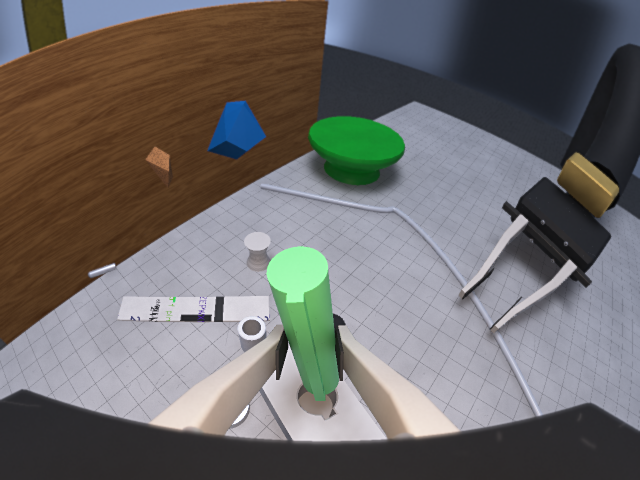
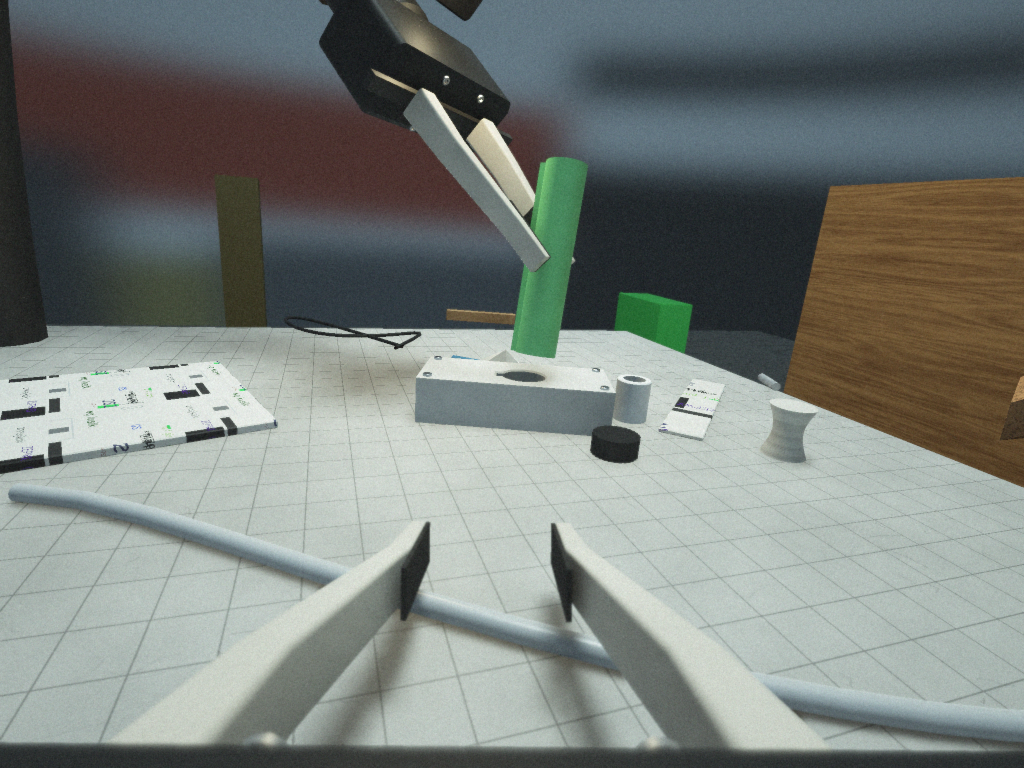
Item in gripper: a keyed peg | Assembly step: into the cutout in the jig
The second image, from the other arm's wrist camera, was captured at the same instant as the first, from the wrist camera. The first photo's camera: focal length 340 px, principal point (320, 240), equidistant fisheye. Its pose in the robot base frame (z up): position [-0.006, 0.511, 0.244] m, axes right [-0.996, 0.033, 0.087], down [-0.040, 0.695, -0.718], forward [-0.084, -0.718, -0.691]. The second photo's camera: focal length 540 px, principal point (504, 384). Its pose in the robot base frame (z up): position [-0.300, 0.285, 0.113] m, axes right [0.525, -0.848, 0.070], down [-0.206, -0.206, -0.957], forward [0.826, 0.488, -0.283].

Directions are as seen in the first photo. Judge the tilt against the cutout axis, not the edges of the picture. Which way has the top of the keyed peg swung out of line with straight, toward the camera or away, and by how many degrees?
Toward the camera, 3°
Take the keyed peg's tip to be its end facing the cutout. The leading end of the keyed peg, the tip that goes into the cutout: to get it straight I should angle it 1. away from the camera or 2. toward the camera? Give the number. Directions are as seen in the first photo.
2
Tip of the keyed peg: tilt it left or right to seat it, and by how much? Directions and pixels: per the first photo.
Left by 10°
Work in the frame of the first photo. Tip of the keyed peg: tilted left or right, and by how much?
Right by 10°
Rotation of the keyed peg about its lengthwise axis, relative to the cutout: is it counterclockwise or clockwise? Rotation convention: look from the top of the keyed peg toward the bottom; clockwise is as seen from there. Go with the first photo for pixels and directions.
clockwise
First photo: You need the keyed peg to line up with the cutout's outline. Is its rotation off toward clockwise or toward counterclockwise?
It's off toward clockwise.
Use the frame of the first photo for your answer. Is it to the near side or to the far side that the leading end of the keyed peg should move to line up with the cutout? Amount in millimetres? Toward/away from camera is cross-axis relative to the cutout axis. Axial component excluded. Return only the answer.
near side, 7 mm
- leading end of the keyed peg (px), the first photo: (320, 378)
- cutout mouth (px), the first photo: (317, 396)
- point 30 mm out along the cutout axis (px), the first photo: (321, 379)
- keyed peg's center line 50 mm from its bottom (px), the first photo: (312, 341)
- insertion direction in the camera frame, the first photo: [-0.09, 0.72, 0.69]
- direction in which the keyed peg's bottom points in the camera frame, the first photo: [0.08, 0.71, 0.70]
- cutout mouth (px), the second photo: (524, 375)
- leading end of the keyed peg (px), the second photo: (535, 354)
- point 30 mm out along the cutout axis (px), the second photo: (528, 326)
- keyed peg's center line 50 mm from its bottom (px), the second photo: (549, 268)
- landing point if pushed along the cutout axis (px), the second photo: (533, 378)
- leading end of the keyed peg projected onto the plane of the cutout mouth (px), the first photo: (318, 386)
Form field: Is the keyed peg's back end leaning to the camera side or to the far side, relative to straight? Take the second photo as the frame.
The back end leans 9° to the far side.
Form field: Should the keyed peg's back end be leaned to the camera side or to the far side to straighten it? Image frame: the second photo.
The back end should be leaned 9° to the camera side.
